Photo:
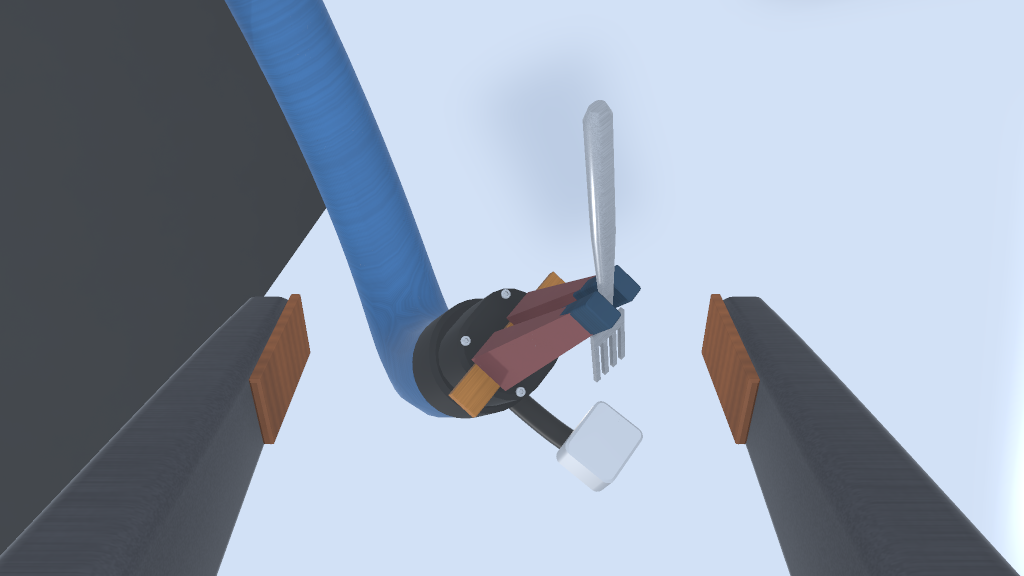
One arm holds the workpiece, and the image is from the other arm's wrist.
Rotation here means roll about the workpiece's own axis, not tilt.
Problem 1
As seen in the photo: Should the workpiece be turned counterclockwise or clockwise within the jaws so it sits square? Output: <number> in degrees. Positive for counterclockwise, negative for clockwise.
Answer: +10.5

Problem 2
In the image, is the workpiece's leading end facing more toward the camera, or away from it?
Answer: Toward

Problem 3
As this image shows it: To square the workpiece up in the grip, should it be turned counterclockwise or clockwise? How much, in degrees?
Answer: Counterclockwise, 10.5 deg

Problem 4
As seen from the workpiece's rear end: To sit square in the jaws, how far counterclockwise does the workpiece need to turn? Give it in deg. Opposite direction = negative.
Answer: -10.5
